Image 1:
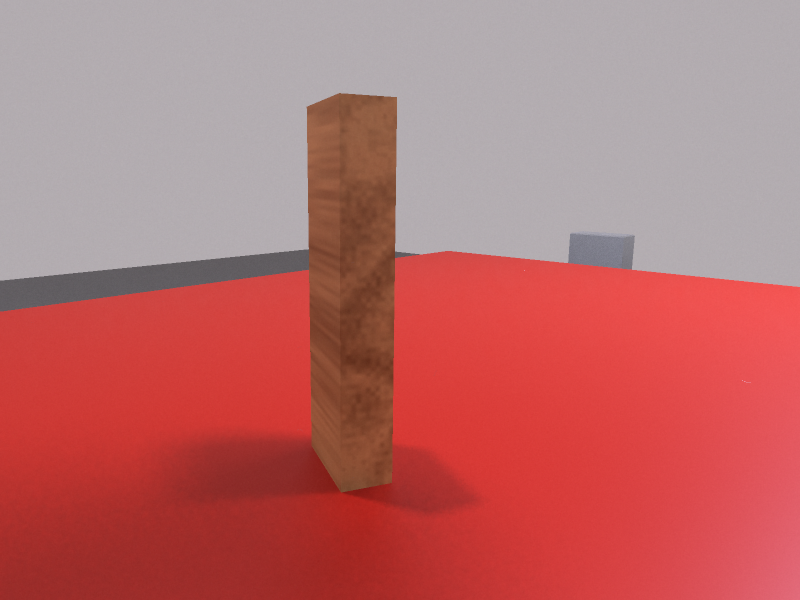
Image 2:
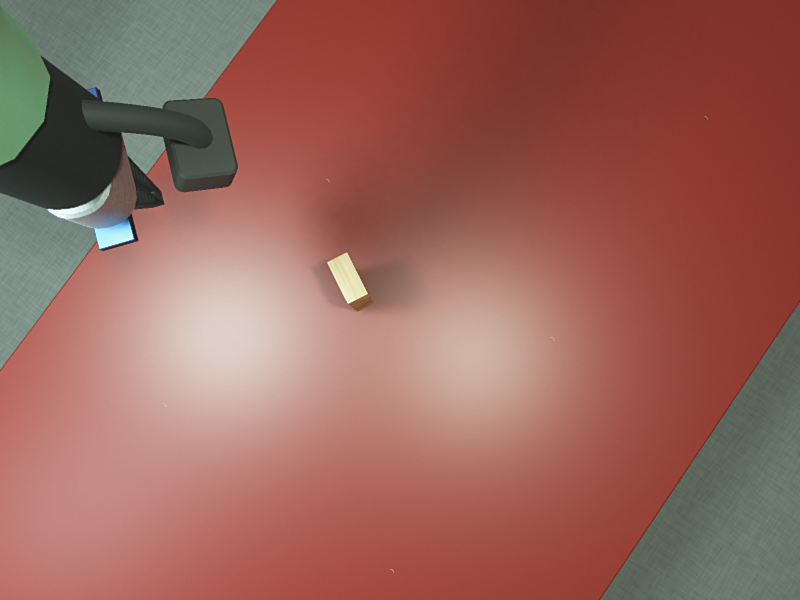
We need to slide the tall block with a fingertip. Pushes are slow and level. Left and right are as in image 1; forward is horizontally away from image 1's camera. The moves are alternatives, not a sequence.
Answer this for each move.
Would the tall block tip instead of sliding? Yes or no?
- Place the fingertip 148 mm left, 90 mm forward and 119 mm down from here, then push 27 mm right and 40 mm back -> Yes
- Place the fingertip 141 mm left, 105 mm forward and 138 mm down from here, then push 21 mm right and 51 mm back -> Yes
